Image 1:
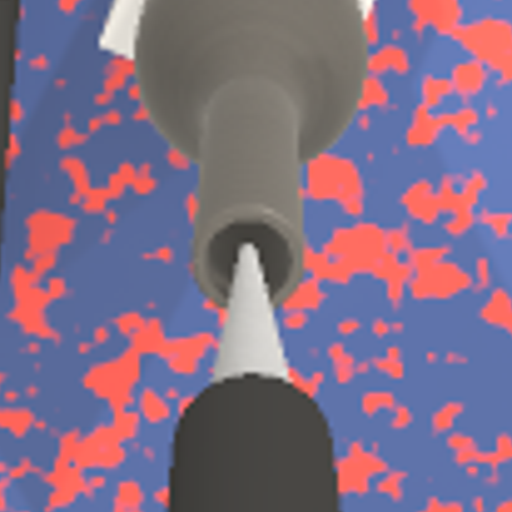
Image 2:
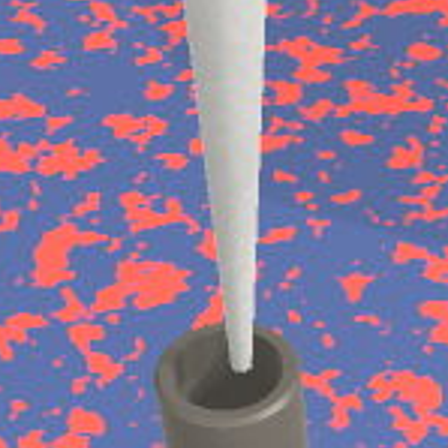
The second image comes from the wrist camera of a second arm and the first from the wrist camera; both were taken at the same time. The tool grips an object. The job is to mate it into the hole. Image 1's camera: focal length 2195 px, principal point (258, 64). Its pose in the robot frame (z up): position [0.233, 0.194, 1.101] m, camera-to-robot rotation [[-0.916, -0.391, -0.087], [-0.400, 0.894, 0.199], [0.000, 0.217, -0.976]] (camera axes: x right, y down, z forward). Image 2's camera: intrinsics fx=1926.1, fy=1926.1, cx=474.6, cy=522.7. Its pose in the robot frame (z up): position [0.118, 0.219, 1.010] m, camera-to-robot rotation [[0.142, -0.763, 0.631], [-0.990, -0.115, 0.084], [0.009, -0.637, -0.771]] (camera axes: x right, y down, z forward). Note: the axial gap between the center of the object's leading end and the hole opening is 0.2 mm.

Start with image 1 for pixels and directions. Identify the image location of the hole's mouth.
(248, 262)
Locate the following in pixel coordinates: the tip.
(248, 251)
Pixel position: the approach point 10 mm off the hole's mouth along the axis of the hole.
(247, 297)
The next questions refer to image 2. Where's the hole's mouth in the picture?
(227, 369)
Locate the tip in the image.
(241, 364)
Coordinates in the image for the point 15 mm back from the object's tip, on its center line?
(233, 202)
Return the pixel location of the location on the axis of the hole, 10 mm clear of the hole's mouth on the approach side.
(213, 264)
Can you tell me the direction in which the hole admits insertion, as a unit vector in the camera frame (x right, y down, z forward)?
[-0.01, 0.64, 0.77]
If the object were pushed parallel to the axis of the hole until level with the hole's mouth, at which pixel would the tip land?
(241, 366)
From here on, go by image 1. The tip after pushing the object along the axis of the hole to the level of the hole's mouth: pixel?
(248, 251)
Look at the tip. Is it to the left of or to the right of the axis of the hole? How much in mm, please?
0.1 mm left
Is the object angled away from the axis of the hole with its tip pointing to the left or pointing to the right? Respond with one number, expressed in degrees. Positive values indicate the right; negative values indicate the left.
-1
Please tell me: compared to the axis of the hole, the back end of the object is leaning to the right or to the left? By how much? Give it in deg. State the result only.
1 degree right
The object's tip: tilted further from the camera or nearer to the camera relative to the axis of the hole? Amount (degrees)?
3 degrees further
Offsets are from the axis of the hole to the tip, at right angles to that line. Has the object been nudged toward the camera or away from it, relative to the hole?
Toward it
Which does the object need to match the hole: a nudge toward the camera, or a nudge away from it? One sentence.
It needs a nudge away from the camera.
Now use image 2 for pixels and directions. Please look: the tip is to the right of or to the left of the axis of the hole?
right
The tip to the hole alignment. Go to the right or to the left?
left
